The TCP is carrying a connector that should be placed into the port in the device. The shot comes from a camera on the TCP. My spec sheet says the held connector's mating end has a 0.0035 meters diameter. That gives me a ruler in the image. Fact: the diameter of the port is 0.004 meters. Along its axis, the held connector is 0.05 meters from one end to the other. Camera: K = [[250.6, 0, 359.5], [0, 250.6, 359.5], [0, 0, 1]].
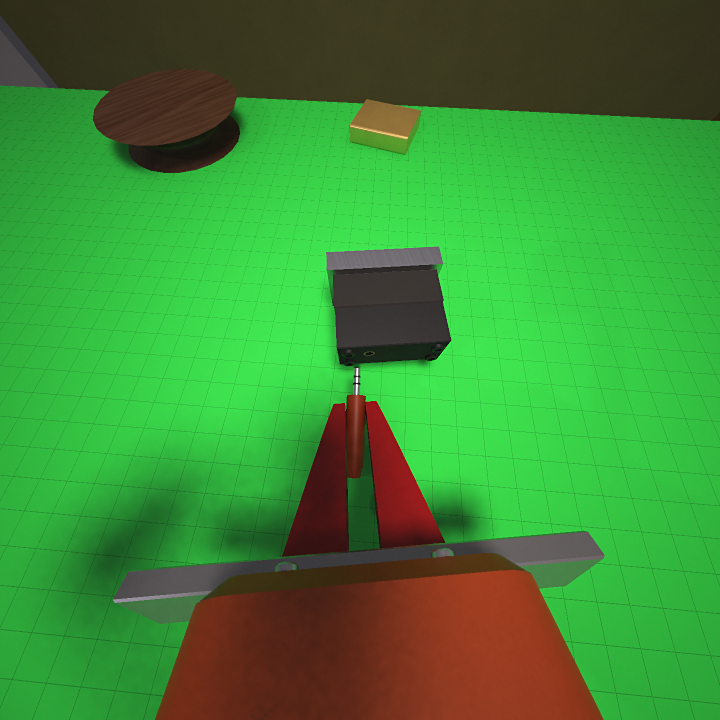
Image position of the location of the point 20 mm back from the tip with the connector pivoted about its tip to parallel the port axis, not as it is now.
(360, 408)
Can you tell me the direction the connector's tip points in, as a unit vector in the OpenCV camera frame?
[0.03, -0.96, 0.28]
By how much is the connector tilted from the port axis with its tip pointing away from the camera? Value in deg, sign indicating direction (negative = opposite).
-5
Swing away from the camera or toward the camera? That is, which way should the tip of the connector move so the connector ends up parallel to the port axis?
Away
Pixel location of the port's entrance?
(369, 353)
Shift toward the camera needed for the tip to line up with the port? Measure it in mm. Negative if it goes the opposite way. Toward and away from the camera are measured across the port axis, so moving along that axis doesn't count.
-2
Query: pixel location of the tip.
(357, 367)
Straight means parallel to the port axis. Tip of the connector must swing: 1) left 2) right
1
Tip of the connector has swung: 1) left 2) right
2
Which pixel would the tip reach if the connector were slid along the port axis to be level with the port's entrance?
(356, 353)
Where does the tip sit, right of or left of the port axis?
Left
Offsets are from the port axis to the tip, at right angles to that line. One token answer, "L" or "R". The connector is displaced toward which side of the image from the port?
L
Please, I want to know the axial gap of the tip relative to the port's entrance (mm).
8 mm
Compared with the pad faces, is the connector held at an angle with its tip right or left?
Right
